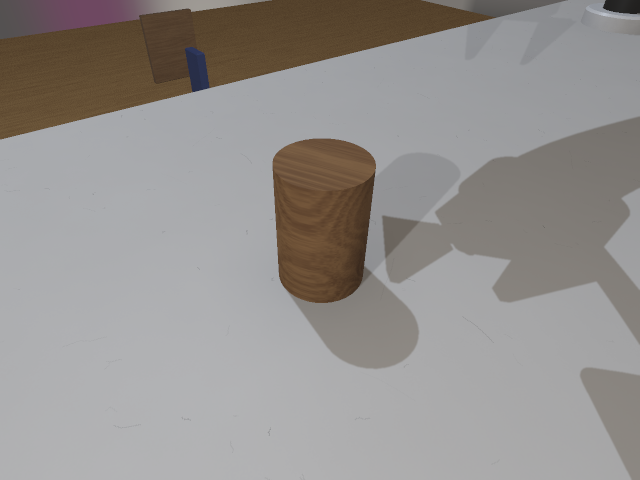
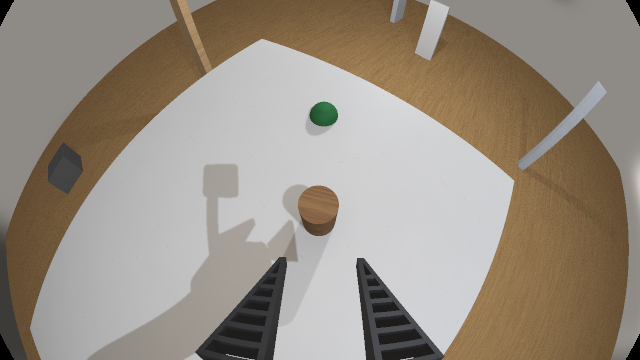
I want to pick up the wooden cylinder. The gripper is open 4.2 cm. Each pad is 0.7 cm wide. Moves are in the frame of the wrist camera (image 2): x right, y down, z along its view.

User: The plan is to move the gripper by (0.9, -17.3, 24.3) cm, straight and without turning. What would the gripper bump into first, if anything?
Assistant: The dome

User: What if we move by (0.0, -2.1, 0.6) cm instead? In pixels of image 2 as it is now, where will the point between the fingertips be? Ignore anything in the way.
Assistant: (321, 226)

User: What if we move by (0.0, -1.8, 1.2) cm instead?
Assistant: (321, 229)

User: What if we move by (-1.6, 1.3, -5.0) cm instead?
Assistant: (284, 332)

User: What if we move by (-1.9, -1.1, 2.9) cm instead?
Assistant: (294, 233)

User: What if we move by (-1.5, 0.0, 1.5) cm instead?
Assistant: (299, 253)

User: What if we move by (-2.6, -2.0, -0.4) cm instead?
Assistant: (275, 231)

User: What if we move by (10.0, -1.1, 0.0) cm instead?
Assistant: (467, 234)

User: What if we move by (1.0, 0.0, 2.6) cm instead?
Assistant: (335, 249)
